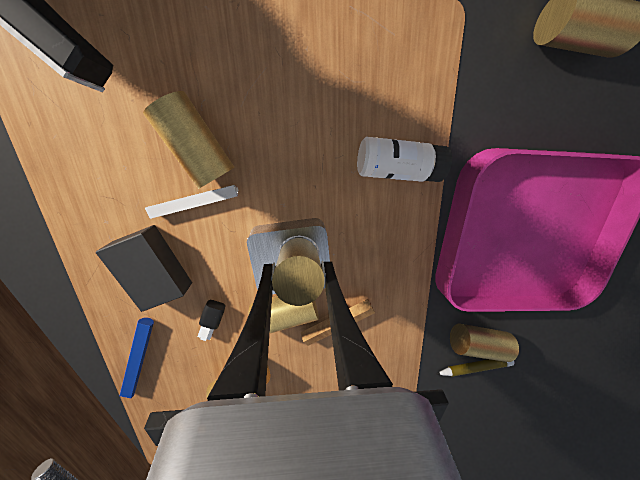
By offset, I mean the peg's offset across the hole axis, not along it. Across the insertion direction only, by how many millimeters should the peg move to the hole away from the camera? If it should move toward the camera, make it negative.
+3.2 mm
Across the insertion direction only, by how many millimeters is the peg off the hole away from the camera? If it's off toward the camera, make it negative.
-3.2 mm
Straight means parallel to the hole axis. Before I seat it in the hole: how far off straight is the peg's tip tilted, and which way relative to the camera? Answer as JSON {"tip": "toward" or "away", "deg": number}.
{"tip": "away", "deg": 11}
